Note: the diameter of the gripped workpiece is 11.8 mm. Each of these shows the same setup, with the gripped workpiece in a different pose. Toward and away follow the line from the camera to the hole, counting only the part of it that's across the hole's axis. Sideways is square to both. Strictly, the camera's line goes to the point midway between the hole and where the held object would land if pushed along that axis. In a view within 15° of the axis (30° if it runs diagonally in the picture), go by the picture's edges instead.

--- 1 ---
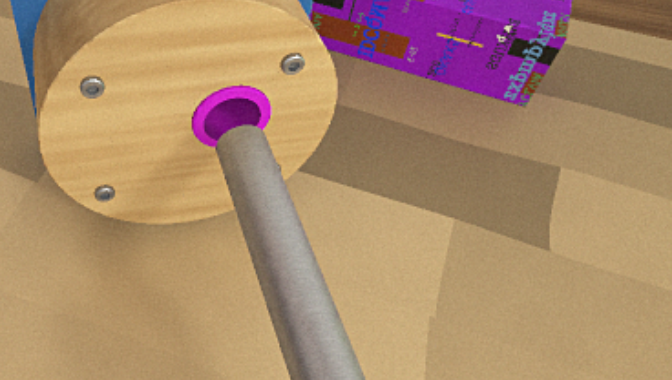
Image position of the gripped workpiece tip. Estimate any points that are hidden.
(240, 144)

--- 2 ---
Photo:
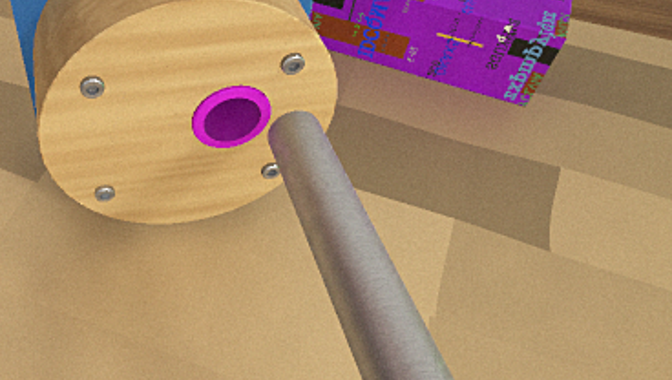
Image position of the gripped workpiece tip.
(293, 132)

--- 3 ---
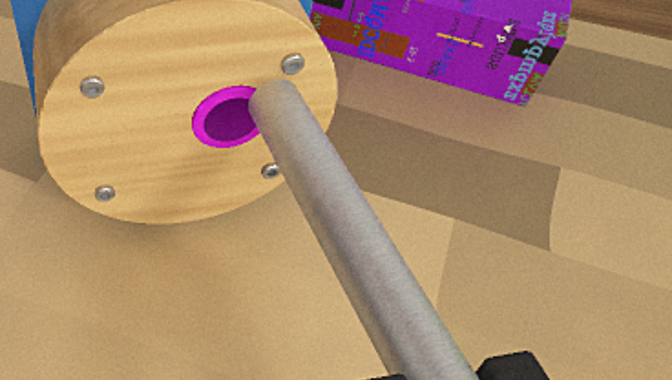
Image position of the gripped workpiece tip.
(272, 99)

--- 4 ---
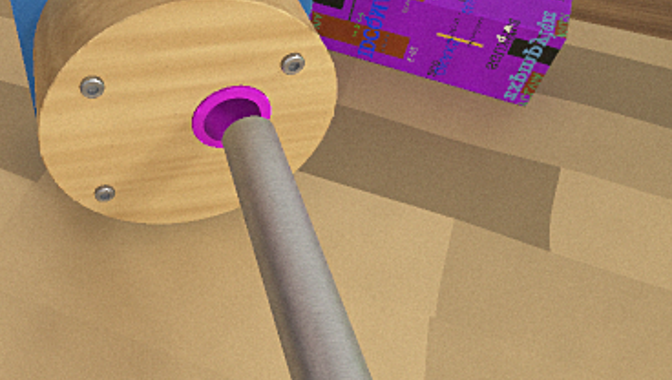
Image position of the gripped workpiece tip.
(248, 136)

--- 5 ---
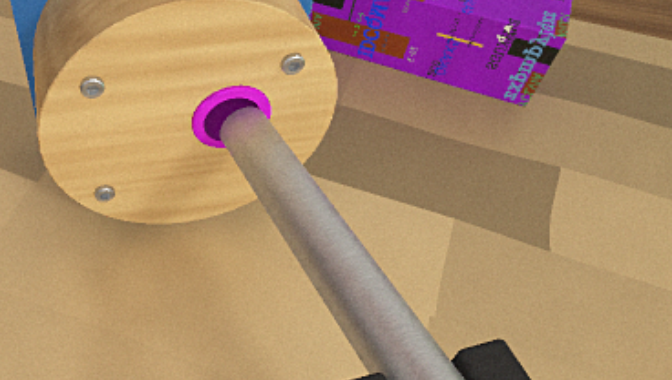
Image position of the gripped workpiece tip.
(243, 127)

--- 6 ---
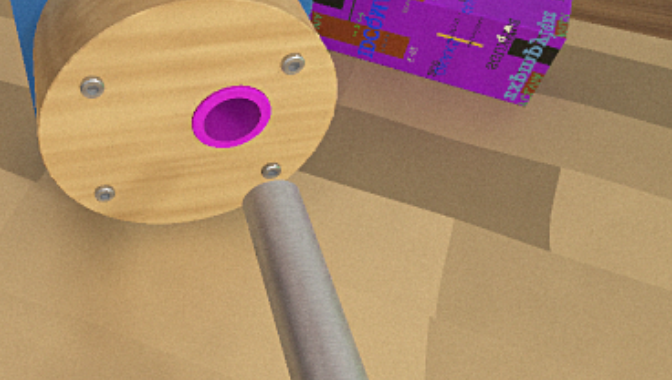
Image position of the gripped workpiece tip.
(270, 199)

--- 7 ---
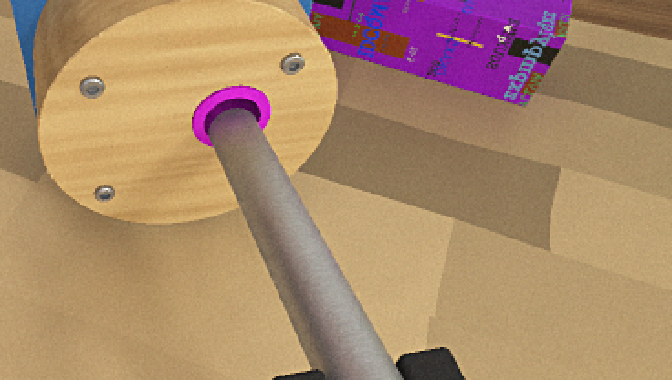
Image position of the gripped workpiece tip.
(232, 129)

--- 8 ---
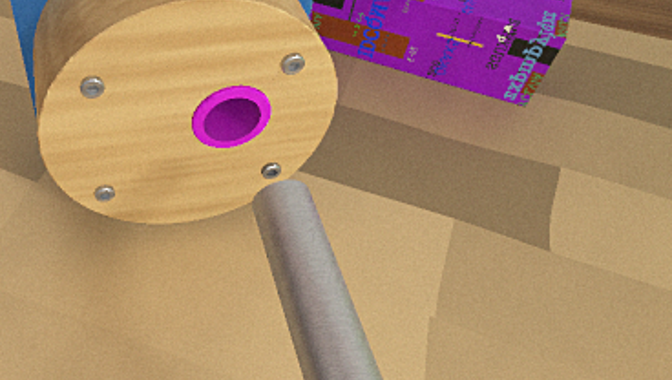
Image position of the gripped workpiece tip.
(280, 199)
